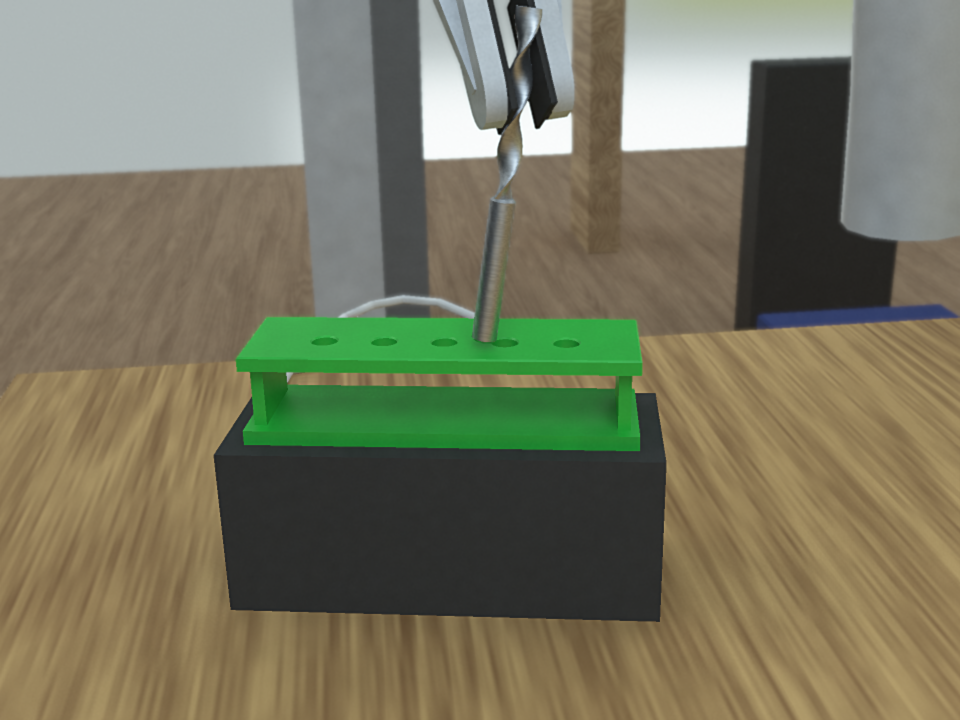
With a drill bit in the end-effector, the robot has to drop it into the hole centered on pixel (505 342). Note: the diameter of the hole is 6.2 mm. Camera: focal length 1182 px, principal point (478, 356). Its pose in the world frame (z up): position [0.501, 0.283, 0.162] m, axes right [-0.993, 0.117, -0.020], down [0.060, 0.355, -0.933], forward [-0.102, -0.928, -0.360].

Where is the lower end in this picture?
(483, 340)
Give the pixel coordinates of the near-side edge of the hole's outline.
(505, 346)
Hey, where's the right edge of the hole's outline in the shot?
(518, 341)
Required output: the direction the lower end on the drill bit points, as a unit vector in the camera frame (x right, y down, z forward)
[-0.13, 0.94, 0.32]
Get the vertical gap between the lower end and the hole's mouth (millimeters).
2
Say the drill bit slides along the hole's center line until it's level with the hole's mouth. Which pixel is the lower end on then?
(484, 348)
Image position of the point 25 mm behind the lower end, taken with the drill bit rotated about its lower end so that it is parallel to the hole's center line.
(481, 235)
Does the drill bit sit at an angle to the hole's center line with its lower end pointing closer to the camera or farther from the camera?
Closer
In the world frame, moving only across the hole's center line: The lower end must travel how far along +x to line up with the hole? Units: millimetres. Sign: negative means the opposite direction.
-5
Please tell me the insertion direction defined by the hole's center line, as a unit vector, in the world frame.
[0.00, 0.00, -1.00]
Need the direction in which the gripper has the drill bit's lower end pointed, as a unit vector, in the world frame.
[0.15, 0.02, -0.99]
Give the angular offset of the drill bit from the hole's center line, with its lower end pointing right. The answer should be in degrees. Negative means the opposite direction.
-8
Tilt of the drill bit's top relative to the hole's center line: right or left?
Right
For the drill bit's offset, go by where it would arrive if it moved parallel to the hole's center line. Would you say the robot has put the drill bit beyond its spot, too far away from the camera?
No
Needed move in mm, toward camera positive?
-4 mm
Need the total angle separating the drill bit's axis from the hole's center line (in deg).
9
